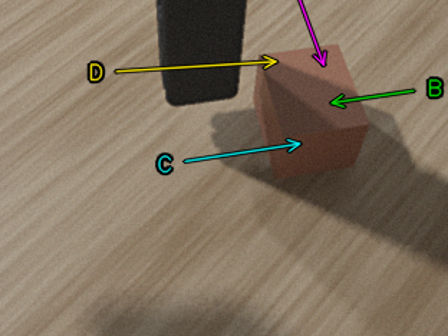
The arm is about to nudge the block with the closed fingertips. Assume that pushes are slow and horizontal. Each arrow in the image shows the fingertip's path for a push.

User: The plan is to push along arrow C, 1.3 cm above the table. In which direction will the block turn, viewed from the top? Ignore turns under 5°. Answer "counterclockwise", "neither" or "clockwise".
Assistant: counterclockwise
